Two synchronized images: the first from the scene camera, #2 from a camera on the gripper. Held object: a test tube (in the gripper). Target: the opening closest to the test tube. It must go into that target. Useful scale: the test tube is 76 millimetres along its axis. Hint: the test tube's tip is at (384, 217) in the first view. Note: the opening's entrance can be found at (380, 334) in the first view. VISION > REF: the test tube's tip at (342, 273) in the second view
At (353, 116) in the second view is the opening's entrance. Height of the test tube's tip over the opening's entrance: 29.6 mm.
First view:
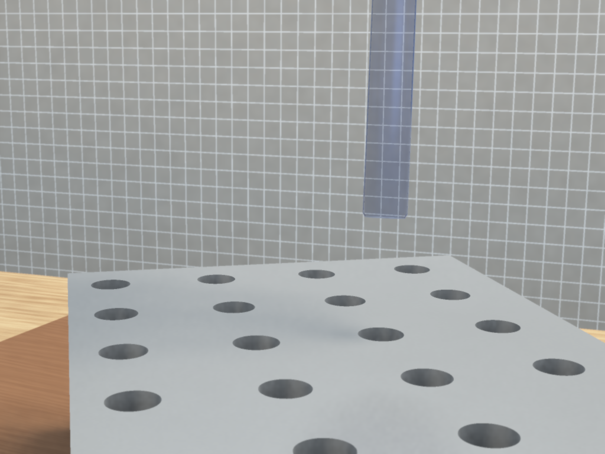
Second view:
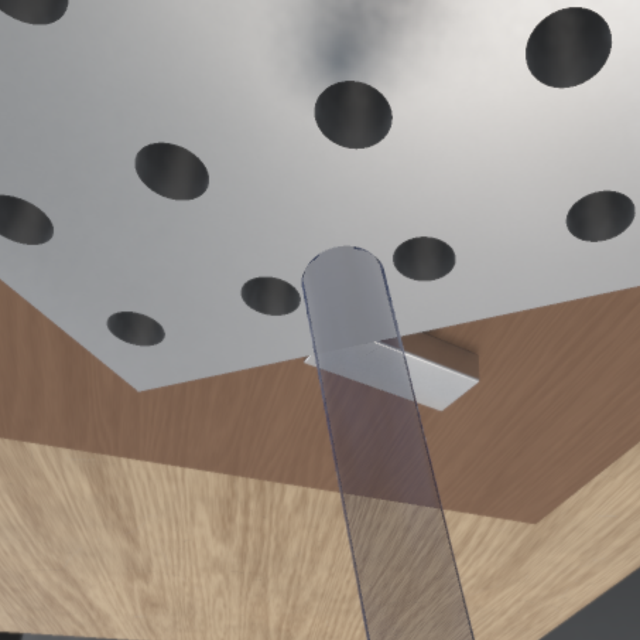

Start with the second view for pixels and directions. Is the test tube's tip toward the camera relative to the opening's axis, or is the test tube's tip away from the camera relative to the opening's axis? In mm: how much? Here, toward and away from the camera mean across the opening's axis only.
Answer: 0.2 mm away
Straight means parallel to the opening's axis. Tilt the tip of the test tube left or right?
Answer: Right
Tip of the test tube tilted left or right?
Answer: Left
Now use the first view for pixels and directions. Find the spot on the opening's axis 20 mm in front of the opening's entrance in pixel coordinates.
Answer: (382, 256)
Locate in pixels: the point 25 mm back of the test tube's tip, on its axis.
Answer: (389, 115)
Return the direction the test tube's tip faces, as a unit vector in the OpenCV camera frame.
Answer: [-0.05, 1.00, -0.02]
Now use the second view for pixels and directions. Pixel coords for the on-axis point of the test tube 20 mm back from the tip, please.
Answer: (369, 401)
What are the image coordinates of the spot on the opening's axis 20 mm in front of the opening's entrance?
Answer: (346, 217)
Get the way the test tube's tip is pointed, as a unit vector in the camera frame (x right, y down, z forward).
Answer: [-0.21, -0.88, 0.42]
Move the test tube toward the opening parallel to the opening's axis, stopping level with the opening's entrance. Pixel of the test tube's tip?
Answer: (353, 117)
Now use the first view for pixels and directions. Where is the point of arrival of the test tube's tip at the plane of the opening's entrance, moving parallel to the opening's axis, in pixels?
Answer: (381, 334)
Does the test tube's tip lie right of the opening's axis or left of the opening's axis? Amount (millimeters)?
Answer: 0.2 mm right
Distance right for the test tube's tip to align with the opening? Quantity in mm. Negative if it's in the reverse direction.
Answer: -0.2
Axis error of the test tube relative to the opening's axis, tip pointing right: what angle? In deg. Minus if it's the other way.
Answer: -1
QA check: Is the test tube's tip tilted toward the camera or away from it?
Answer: The tip is tilted 13° toward the camera.
